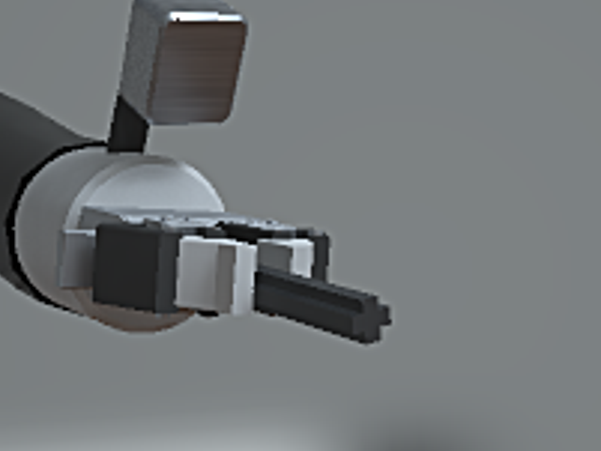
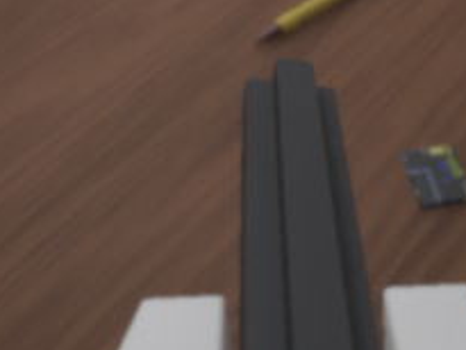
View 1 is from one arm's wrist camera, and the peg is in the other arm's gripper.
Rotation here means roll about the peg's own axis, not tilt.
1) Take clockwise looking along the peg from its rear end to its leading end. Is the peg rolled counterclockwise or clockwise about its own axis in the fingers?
clockwise

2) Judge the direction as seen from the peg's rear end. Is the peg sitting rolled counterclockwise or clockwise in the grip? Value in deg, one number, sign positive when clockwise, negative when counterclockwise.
12

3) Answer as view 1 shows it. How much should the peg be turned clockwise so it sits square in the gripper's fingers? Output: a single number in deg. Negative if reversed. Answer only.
12

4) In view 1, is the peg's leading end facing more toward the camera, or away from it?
toward
